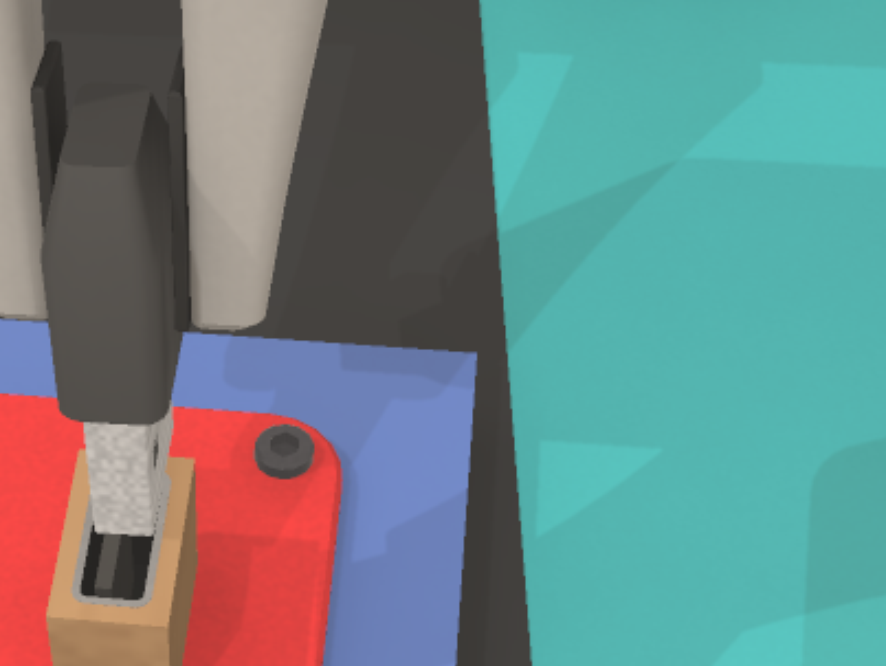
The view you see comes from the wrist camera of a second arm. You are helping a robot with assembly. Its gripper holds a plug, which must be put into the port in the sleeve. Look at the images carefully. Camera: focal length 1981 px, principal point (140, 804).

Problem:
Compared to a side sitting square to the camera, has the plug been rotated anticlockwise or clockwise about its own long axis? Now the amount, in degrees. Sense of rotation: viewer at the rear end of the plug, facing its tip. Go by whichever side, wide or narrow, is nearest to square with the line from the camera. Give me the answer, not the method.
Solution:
11 deg clockwise
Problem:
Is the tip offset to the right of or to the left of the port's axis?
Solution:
Right
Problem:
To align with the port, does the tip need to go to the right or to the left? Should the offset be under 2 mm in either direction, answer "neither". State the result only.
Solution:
neither
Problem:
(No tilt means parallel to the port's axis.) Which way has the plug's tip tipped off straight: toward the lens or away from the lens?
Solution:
Toward the lens, by 5°.
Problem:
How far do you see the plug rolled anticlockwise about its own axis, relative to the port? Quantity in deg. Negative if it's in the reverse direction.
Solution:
0
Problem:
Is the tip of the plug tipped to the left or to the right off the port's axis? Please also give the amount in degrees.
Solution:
1 deg right
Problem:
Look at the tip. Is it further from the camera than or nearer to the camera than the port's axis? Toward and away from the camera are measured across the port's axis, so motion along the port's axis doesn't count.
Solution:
Nearer
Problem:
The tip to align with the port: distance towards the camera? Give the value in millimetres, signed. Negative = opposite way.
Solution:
-0.8
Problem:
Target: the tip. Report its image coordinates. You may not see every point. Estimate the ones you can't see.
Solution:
(134, 479)
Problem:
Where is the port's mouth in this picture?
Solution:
(122, 535)
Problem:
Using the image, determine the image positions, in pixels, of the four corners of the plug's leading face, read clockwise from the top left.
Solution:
(117, 422), (174, 426), (153, 538), (94, 534)
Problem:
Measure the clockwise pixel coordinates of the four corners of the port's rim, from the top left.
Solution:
(102, 472), (163, 477), (143, 601), (78, 596)
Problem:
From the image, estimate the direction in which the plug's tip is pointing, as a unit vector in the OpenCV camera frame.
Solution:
[0.06, 0.58, 0.81]
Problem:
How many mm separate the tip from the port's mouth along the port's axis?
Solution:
7.7 mm
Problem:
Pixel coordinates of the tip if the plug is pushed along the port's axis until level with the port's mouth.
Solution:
(139, 542)
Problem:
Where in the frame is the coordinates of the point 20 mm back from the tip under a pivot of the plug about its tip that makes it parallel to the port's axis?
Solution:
(121, 287)
